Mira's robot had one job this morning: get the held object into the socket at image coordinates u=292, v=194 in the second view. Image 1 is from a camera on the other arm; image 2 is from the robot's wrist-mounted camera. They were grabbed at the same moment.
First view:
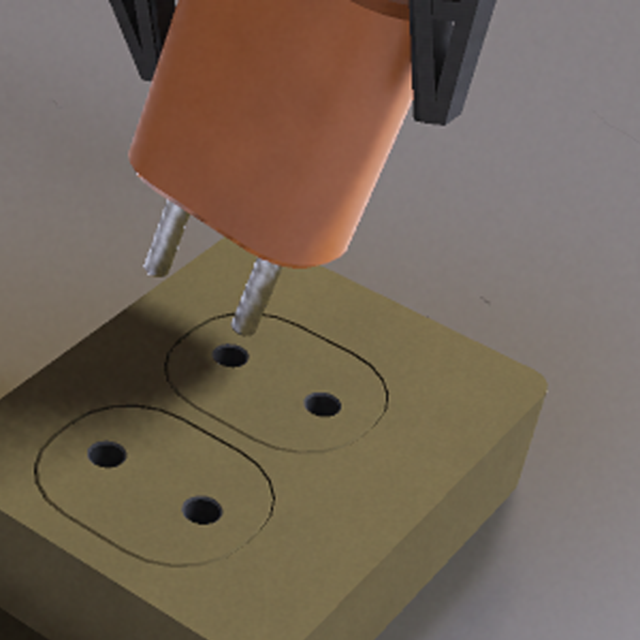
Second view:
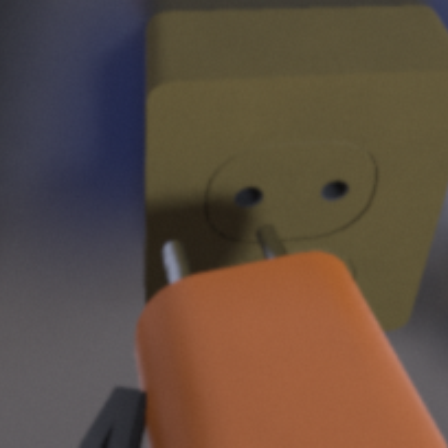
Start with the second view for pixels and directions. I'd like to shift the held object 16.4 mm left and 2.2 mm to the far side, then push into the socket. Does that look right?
No. That move goes the wrong way. Swing the held object's rear end 10 deg left and 11 deg to the far side, pivoting on its leading end. Shift the held object 16.4 mm right and 2.2 mm to the far side. Then slide it straight in.
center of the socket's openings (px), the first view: (275, 379)
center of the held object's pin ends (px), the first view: (198, 300)
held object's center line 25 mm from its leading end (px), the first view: (247, 171)
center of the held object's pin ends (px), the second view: (220, 239)
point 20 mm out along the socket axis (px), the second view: (313, 280)
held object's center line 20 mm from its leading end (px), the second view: (247, 319)
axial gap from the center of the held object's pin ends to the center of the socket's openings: 8.7 mm
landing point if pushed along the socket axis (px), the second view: (215, 203)
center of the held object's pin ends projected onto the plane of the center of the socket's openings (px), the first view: (194, 341)
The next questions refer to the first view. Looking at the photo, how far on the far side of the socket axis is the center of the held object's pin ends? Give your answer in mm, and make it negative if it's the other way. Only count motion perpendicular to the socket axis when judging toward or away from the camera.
7.6
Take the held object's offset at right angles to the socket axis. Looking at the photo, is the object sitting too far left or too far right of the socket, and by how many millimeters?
Too far left, 14.7 mm
